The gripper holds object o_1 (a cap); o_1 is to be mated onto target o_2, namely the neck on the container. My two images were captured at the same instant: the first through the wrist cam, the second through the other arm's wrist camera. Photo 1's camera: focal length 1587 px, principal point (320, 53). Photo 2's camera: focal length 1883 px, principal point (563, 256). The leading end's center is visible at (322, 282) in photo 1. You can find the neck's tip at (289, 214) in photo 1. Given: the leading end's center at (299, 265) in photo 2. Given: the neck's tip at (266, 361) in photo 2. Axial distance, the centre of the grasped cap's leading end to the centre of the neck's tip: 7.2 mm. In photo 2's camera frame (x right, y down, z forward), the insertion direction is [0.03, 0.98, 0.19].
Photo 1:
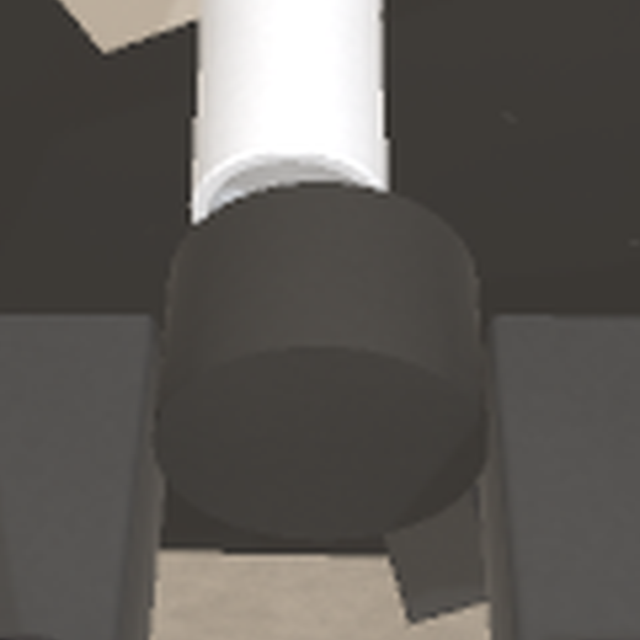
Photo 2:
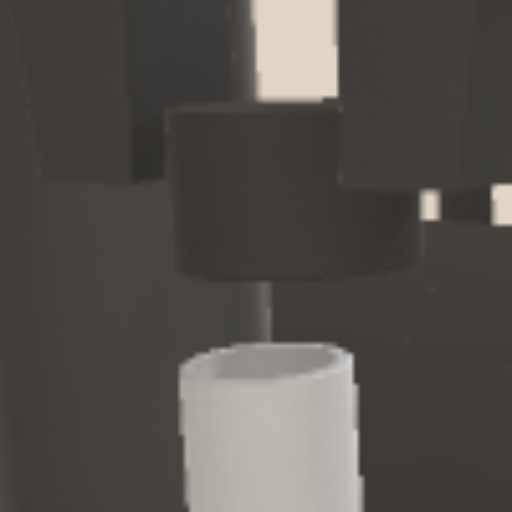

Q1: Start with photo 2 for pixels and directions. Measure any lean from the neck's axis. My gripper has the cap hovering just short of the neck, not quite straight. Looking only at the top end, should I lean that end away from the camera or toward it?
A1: Toward the camera.
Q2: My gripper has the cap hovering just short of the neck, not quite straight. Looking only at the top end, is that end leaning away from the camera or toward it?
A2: Away from the camera.
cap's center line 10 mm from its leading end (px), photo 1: (321, 418)
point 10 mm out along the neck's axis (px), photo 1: (289, 341)
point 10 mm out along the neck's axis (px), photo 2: (257, 231)
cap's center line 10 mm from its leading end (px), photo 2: (293, 132)
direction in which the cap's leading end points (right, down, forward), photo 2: [0.03, 0.99, 0.13]
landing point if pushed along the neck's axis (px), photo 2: (305, 357)
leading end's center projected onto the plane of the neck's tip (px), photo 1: (321, 193)
